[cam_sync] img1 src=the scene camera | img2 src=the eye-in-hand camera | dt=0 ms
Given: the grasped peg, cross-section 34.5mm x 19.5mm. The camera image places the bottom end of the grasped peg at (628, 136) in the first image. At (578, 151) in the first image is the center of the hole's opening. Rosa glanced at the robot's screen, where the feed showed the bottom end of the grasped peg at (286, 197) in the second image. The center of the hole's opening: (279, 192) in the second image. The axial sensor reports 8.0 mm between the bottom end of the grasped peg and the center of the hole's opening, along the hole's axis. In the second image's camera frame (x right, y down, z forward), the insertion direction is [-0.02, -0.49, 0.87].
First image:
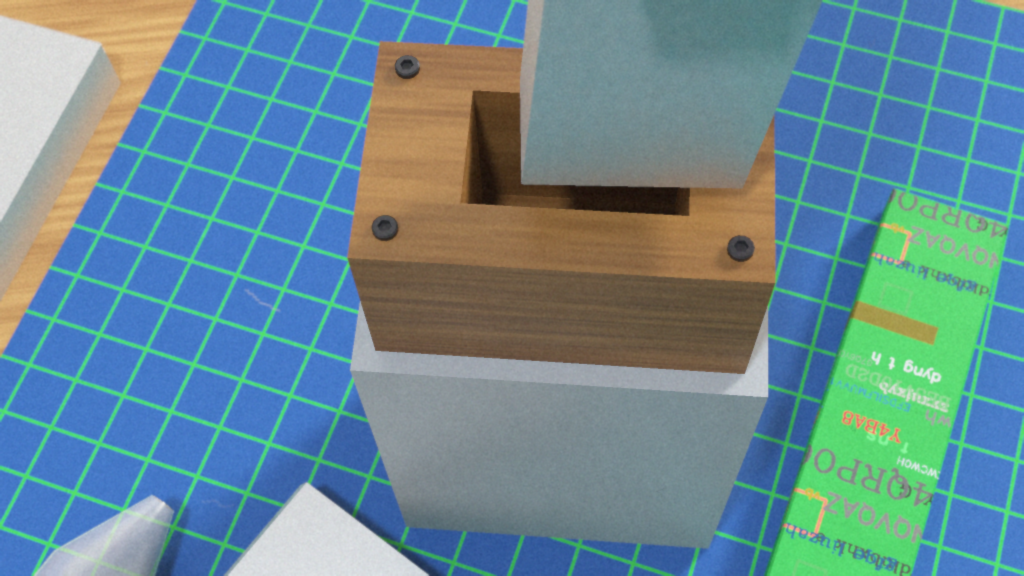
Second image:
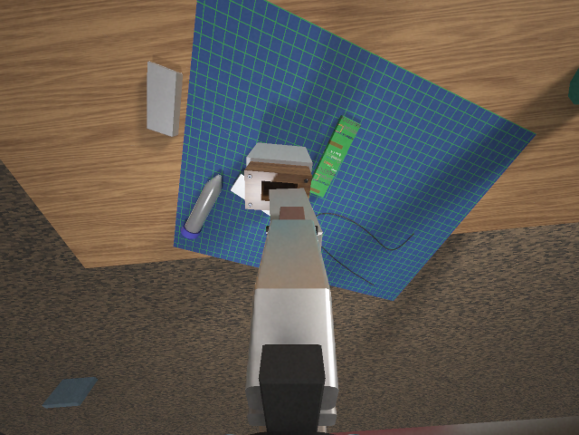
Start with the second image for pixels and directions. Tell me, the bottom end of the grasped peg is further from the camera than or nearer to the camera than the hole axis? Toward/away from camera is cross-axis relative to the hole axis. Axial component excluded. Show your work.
The second image: tip at (286, 197), hole at (279, 192)
The first image: tip at (628, 136), hole at (578, 151)
Let g be the gap along the axis, d the offset away from the second image's camera, and s the offset to the right in the second image
s ≈ 7.9 mm
In the second image it looks 4.4 mm out along the axis: 0.37 g + 0.93 d - 0.05 s = 4.4
In the first image it looks 2.6 mm out along the axis: 0.53 g - 0.85 d = 2.6
Solving: g = 8.0 mm, d = 2.0 mm
Answer: Further

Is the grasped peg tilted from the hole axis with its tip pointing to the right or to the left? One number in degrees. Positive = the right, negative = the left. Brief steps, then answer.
Tip at (286, 197)
20 mm back along its center line: (288, 205)
If it were straight, that would be at (286, 205)
The difference has a component of 1.8 px to the right
At about 1.07 px/mm, that's 1.8 / 1.07 = 1.7 mm
Its back end leans asin(1.7 / 20) = 5° that way, so its tip points to the left
Answer: -5

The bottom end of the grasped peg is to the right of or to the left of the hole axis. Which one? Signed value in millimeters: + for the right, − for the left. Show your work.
Tip at (286, 197), hole at (279, 192)
Gap along the axis ≈ 8.0 mm
Pushed straight in, it lands at (286, 194)
Its miss has a component of 7.6 px to the right
Scale that way ≈ 0.95 px/mm
Offset = 7.6 / 0.95 = 8.0 mm
Answer: +8.0

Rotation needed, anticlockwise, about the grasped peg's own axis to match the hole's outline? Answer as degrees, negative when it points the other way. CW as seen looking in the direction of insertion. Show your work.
Across its tip, its midline runs from (270, 198) to (302, 196)
Matched to the hole, that would run from (270, 196) to (302, 198)
So it's rolled about 5° anticlockwise
Answer: -5
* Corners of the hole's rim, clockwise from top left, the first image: (472, 90), (692, 101), (689, 216), (460, 203)
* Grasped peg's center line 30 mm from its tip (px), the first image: (657, 22)
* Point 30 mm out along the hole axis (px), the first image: (581, 42)
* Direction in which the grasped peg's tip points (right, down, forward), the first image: [-0.05, 0.43, 0.90]
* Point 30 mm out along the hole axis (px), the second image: (278, 204)
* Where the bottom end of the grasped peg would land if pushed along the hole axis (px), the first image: (626, 162)

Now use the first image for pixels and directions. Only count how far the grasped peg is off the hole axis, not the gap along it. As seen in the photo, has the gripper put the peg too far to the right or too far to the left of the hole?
It has put it too far to the right.

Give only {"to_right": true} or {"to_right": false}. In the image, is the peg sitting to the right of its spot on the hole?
{"to_right": true}
